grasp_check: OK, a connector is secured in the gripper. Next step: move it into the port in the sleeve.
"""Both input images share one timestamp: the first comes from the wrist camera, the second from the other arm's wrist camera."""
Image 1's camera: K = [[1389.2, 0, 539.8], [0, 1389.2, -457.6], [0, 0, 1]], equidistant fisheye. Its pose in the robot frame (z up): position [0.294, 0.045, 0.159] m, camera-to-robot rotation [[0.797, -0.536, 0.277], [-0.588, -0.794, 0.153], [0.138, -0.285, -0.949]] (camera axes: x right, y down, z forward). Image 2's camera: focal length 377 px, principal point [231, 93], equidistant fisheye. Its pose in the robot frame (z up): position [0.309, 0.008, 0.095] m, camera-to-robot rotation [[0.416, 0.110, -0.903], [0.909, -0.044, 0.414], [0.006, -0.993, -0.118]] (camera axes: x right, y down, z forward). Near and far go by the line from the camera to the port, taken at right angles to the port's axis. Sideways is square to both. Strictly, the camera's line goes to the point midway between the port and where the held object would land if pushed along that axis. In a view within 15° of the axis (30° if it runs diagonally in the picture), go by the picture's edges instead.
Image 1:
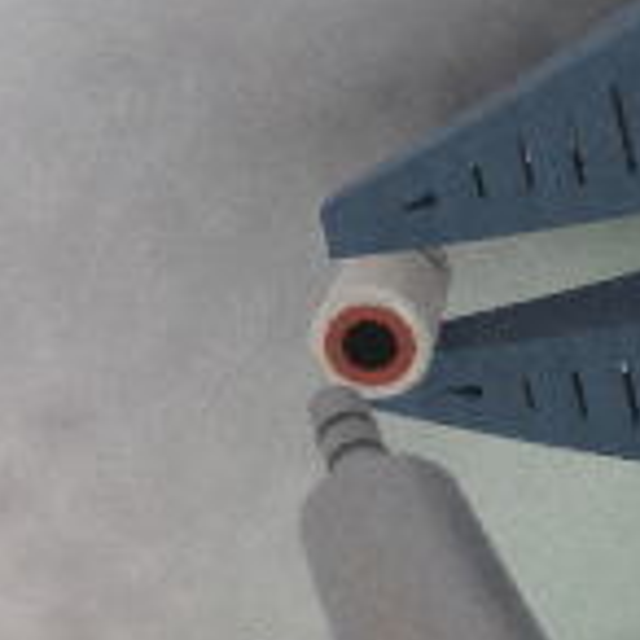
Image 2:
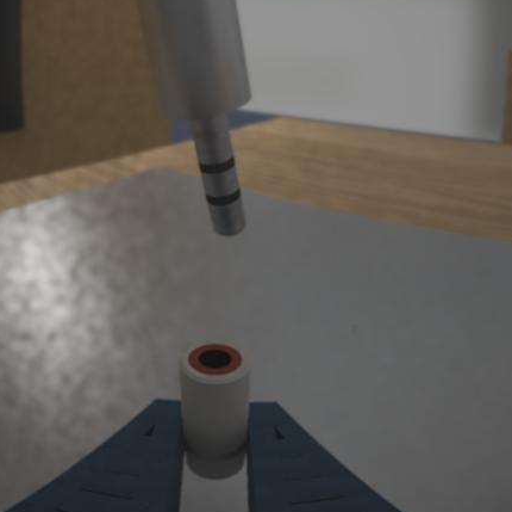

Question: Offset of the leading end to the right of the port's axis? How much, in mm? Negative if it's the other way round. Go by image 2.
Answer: 1.6
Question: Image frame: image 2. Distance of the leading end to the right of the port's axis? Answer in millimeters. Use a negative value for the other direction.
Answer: 1.6
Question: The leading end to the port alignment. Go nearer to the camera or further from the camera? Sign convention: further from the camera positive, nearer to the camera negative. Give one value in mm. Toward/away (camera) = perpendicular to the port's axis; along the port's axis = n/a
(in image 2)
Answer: 0.4
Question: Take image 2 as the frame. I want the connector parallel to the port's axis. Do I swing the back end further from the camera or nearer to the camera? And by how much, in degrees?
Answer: 16° further
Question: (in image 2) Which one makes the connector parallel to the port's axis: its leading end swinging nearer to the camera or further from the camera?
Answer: Nearer
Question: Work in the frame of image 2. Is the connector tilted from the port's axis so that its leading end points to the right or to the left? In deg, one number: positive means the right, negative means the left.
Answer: 11
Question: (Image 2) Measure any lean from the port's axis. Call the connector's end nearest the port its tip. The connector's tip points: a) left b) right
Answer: b
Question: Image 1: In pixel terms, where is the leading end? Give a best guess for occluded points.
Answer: [335, 405]
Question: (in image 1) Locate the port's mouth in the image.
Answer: [369, 345]
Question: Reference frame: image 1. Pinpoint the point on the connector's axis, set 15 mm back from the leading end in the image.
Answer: [388, 532]
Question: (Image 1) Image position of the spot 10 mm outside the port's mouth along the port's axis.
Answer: [351, 389]
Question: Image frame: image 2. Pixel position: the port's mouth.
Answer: [215, 359]
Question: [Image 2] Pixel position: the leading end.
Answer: [230, 229]
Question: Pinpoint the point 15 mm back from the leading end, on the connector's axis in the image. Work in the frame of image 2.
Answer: [203, 93]
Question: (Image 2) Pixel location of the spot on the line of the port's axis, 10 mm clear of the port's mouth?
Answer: [215, 292]
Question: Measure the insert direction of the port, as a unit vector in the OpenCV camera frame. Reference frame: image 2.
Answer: [-0.02, 1.00, -0.02]
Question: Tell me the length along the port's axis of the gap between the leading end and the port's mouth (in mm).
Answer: 17.8
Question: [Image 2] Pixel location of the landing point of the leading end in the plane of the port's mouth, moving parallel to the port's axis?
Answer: [227, 361]
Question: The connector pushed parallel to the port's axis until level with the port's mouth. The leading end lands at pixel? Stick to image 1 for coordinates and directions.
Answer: [370, 325]
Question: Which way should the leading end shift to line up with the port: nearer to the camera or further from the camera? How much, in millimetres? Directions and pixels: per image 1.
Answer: 1.5 mm further
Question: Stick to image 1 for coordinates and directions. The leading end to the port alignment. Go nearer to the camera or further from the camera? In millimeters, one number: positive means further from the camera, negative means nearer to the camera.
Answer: 1.5
